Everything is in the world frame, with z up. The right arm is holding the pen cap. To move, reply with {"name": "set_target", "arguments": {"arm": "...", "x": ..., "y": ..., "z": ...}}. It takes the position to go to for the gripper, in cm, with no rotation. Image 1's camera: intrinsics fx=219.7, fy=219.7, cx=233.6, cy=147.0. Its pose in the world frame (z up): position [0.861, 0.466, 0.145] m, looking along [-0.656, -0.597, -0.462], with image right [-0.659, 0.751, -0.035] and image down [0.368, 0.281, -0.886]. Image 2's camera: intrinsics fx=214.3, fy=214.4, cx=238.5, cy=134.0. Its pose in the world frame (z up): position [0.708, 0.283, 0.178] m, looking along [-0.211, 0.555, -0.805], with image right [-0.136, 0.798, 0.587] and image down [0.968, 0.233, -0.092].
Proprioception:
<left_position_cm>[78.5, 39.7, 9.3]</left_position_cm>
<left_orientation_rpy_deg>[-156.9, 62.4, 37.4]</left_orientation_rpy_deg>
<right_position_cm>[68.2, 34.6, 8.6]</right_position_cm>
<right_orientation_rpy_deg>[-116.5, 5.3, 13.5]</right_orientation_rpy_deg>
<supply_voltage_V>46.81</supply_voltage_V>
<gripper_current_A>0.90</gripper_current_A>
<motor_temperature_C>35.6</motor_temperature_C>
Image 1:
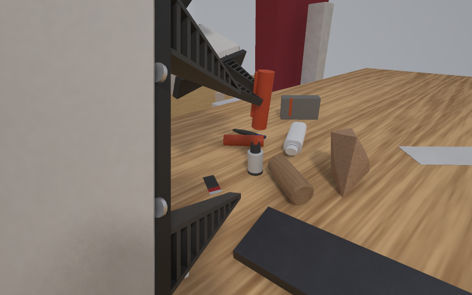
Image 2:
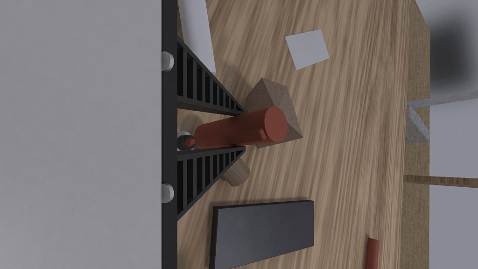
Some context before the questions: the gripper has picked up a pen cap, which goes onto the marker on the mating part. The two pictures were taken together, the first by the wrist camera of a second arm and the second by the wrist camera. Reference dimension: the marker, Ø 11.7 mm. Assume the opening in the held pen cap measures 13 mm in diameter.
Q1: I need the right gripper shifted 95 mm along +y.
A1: {"name": "set_target", "arguments": {"arm": "right", "x": 68.2, "y": 44.1, "z": 8.6}}
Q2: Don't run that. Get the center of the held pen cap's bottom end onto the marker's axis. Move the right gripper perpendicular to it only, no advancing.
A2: {"name": "set_target", "arguments": {"arm": "right", "x": 68.5, "y": 34.4, "z": 8.6}}
